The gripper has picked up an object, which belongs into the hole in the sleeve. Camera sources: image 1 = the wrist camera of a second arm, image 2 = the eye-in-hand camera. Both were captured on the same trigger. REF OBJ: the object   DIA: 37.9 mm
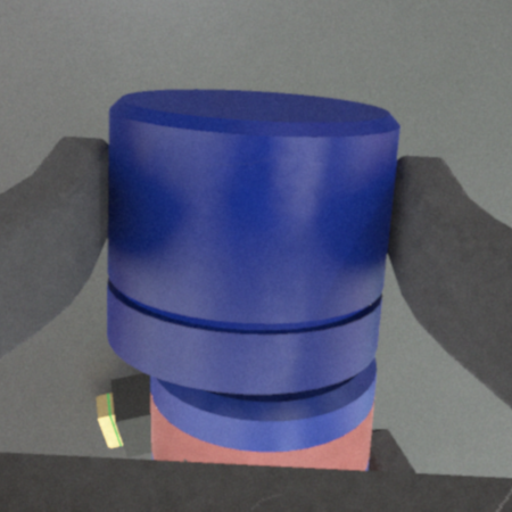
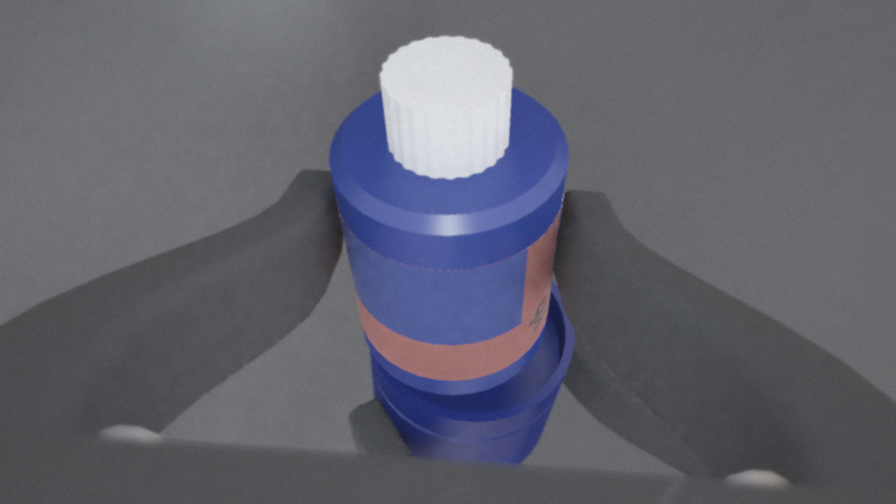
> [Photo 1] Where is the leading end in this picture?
[264, 345]
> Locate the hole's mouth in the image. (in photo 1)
[242, 331]
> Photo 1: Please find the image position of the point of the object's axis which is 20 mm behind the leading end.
[260, 445]
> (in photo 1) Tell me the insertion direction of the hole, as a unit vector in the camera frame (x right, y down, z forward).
[0.06, -0.97, -0.25]
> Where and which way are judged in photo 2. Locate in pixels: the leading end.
[454, 319]
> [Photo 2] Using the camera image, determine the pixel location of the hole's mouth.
[471, 324]
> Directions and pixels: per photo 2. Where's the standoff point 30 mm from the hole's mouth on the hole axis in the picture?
[484, 237]
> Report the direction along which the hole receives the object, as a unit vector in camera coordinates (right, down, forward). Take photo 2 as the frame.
[-0.05, 0.61, 0.79]
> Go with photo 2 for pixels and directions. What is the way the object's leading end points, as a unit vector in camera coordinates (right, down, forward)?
[0.02, 0.66, 0.75]
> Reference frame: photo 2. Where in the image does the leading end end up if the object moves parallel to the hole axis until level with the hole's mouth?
[453, 326]
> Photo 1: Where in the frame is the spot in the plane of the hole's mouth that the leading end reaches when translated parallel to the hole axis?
[265, 329]
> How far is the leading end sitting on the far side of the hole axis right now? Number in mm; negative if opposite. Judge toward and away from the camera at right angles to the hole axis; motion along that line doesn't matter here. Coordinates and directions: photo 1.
1.5
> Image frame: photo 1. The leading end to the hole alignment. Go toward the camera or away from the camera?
toward
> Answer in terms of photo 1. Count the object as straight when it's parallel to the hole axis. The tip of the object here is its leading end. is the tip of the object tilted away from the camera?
no
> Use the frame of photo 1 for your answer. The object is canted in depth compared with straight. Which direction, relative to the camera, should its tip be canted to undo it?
Away from the camera
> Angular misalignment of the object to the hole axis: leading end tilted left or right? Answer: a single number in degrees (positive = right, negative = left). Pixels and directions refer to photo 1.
-1.5
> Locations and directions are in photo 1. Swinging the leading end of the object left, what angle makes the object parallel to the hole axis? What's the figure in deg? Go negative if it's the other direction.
-1.5
